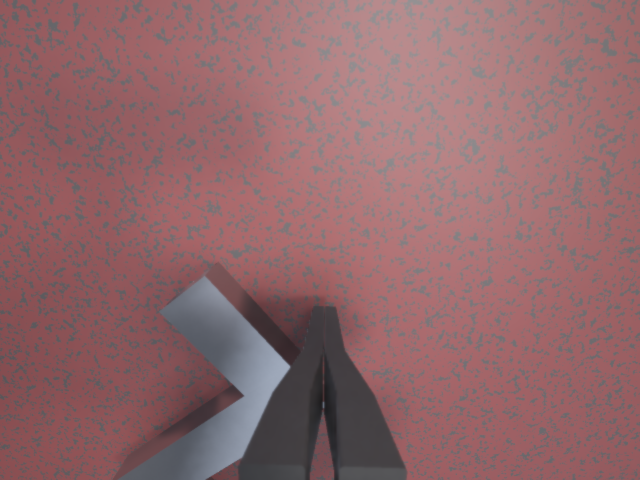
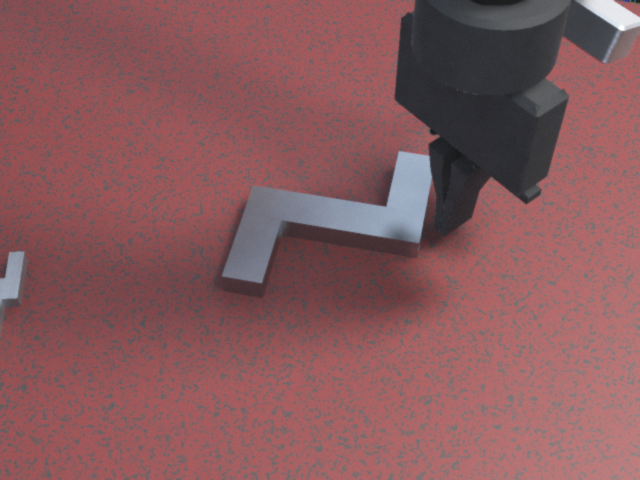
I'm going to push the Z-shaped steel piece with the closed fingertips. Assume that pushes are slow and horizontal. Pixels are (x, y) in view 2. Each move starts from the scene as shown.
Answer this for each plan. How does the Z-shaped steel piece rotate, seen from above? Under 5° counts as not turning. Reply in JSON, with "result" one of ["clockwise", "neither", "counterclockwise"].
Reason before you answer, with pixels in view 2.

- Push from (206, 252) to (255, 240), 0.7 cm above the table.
Center of mass: (334, 221)
The line of the push goes through the center of mass.
That leaves almost no lever to turn it.
Answer: {"result": "neither"}

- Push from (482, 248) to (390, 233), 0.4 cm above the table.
Center of mass: (334, 221)
The line of the push goes through the center of mass.
That leaves almost no lever to turn it.
Answer: {"result": "neither"}

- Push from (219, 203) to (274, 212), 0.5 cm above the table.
Center of mass: (334, 221)
Looking along the push, its line passes 0.1 cm left of the center of mass.
That leaves almost no lever to turn it.
Answer: {"result": "neither"}
